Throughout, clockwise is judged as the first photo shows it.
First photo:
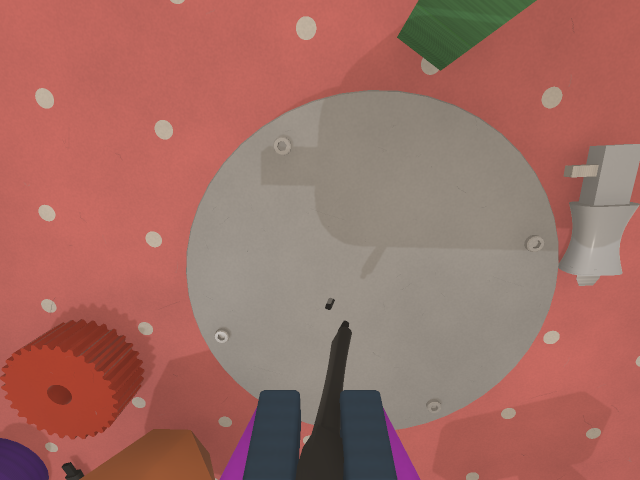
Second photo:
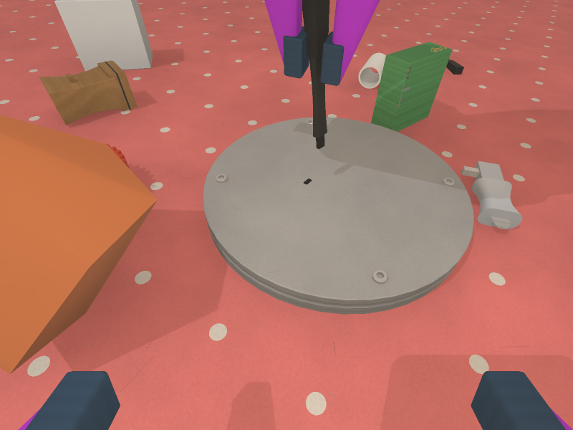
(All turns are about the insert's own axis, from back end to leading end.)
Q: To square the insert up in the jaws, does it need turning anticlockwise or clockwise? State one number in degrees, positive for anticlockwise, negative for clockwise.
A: 27
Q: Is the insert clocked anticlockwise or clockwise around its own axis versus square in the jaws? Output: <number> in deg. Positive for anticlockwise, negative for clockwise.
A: -27
